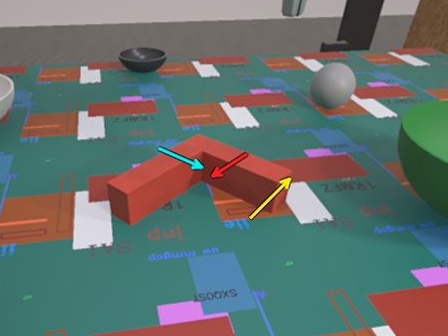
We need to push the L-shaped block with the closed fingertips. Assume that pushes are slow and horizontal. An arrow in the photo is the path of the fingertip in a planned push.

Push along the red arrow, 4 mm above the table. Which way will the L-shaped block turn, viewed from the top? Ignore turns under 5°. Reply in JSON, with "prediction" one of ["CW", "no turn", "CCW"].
{"prediction": "no turn"}

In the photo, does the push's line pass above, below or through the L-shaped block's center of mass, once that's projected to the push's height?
Through it

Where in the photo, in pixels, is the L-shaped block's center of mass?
(198, 176)

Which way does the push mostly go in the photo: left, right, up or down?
left

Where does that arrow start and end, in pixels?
From (246, 154) to (212, 175)
